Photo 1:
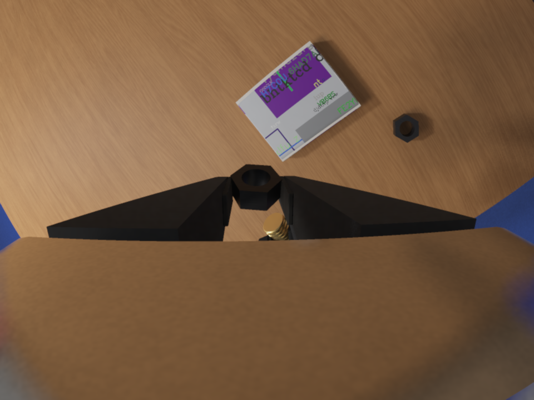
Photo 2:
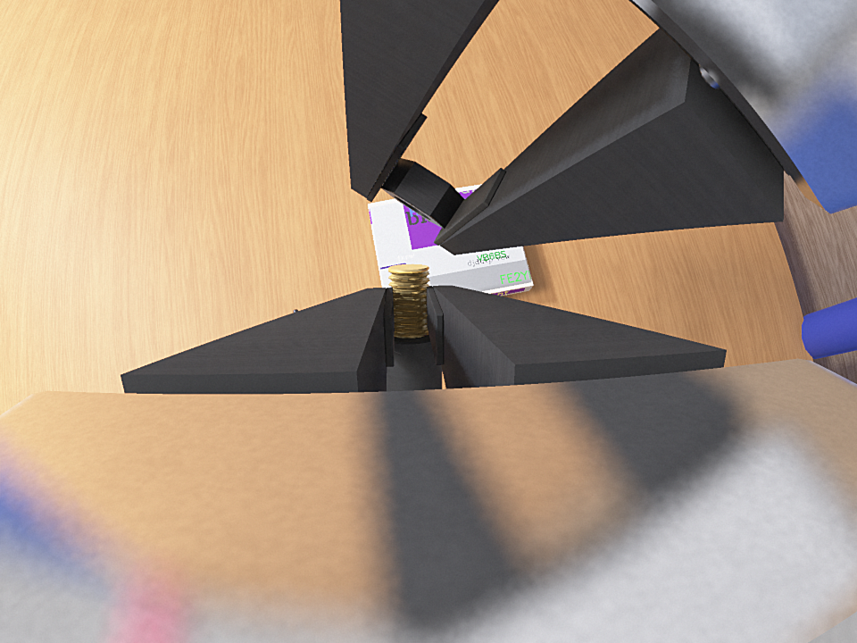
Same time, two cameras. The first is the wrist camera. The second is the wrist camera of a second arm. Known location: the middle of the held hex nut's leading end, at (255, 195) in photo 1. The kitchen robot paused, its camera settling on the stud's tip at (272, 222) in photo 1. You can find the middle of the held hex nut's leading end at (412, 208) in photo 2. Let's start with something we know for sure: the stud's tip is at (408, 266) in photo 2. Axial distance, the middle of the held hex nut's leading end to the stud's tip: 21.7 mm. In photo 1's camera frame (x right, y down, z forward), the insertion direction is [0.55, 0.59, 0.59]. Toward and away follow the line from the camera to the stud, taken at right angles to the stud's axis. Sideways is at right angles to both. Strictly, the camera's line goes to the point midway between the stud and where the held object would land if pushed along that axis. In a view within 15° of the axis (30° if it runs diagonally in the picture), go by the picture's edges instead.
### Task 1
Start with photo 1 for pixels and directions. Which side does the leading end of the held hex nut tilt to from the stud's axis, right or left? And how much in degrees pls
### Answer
32° left
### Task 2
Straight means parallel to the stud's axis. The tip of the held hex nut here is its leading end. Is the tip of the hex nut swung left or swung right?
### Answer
It's swung left.
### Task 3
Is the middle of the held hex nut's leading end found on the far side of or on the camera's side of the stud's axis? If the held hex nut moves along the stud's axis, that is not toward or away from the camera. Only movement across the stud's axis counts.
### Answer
far side
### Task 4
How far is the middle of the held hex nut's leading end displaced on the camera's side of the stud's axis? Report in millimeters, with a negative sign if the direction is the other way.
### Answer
-2.5
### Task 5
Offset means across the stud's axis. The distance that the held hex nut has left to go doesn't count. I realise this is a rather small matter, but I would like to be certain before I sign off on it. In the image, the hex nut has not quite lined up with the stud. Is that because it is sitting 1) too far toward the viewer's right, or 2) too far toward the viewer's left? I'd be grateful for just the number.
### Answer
1
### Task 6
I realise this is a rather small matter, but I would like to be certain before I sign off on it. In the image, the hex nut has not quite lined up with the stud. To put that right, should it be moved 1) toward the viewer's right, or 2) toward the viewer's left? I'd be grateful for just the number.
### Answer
2
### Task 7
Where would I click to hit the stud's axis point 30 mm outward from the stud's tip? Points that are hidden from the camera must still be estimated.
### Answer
(244, 193)
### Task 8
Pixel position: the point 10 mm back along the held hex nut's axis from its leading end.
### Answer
(256, 182)
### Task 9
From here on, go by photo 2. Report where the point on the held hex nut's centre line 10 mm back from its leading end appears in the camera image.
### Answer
(427, 186)
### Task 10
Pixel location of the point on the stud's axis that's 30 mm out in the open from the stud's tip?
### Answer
(406, 185)
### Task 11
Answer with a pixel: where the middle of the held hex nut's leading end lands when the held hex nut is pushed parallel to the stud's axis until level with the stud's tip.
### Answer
(413, 265)
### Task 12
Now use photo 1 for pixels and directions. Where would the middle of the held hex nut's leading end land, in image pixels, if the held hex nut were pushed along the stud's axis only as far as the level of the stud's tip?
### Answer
(275, 216)
